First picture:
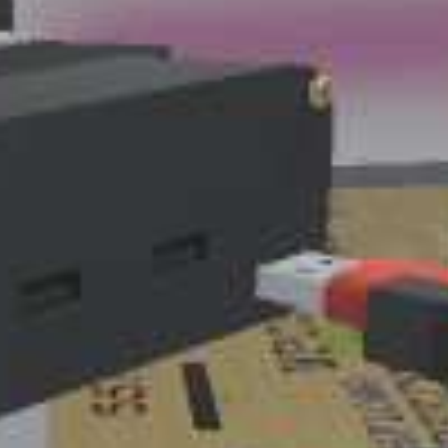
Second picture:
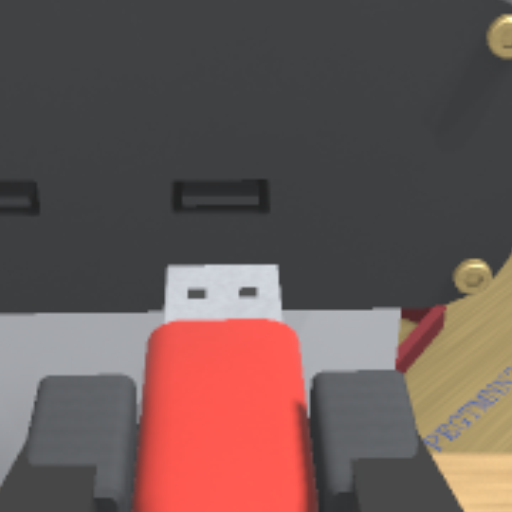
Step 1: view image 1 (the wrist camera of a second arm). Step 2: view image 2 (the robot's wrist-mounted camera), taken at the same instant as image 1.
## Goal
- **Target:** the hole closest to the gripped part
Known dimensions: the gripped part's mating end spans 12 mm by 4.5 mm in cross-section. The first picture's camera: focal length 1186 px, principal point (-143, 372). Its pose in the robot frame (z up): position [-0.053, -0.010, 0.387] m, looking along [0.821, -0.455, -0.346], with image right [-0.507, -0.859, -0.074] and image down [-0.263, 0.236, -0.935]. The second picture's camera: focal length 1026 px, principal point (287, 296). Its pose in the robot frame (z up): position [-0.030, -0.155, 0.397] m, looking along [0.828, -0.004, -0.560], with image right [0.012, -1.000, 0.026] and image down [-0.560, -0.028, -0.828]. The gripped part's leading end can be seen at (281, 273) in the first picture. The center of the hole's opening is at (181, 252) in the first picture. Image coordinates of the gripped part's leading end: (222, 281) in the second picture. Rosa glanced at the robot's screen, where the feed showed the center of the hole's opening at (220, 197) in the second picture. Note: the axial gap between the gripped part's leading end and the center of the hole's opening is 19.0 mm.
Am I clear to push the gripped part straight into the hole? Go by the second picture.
Yes. It's lined up and straight, so push it straight in.
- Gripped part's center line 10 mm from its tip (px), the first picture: (340, 286)
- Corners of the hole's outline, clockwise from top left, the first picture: (155, 245), (207, 230), (206, 259), (154, 275)
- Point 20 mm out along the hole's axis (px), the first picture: (286, 274)
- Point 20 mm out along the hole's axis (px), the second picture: (221, 285)
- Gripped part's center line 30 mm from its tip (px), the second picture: (224, 473)
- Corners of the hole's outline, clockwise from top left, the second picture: (170, 180), (270, 179), (269, 214), (171, 214)
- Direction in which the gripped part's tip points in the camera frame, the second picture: [-0.06, -0.56, 0.83]
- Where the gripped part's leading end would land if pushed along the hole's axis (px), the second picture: (221, 197)
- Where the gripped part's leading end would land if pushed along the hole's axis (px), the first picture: (181, 252)
